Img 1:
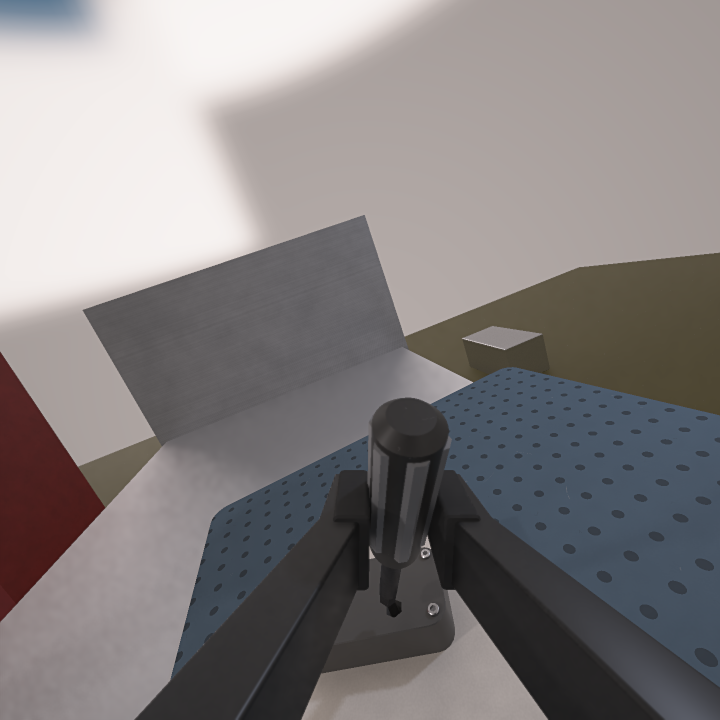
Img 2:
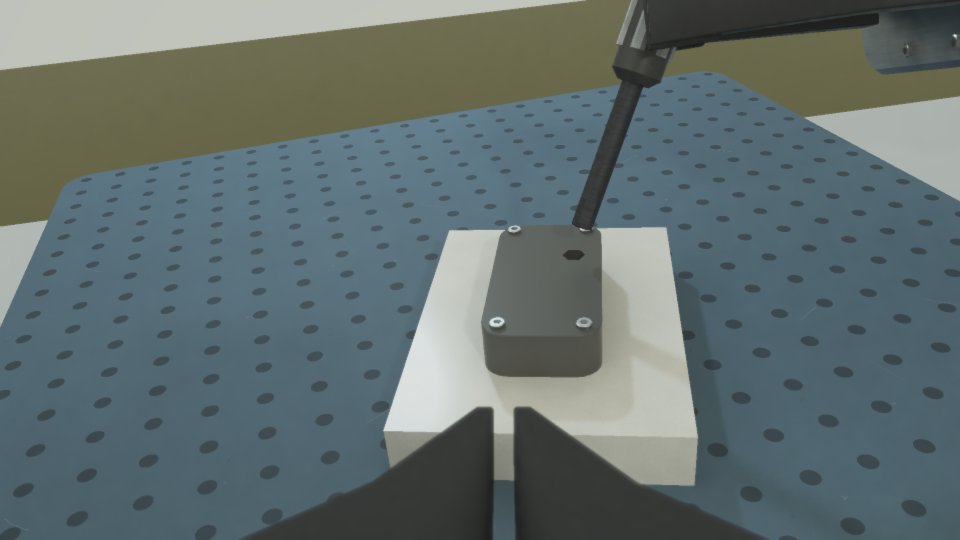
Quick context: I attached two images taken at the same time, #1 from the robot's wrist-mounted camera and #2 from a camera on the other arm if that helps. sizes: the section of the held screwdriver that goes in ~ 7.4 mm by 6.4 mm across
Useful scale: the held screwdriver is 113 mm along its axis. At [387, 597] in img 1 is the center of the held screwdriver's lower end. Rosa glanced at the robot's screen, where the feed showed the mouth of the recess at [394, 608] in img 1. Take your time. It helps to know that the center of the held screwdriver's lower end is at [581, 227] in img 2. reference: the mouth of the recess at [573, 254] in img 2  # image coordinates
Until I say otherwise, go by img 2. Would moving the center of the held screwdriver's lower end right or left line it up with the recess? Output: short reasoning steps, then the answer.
Tip at [581, 227], recess at [573, 254]
Gap along the axis ≈ 10.7 mm
Pushed straight in, it lands at [581, 254]
Its miss has a component of 8.2 px right
Scale that way ≈ 2.86 px/mm
Offset = 8.2 / 2.86 = 2.9 mm
Final answer: left

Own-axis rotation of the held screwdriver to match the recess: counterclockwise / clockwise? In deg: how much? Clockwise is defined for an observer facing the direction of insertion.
0 degrees

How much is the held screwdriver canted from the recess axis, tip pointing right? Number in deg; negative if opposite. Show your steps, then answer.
Tip at [581, 227]
50 mm back along its center line: [631, 86]
If it were straight, that would be at [578, 86]
The difference has a component of 55.6 px right
At about 3.13 px/mm, that's 55.6 / 3.13 = 17.8 mm
Its tail end leans asin(17.8 / 50) = 21° that way, so its tip points left
Final answer: -21

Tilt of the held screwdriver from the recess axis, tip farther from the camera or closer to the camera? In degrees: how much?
closer, 20 degrees
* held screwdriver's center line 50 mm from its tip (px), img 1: [394, 544]
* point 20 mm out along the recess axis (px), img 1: [379, 575]
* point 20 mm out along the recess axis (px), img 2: [572, 203]
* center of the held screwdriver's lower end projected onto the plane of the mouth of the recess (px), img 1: [394, 614]

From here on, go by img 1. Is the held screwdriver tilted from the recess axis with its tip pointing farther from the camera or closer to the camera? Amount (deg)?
farther, 27 degrees

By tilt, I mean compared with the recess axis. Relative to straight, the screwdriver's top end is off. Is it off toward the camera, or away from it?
toward
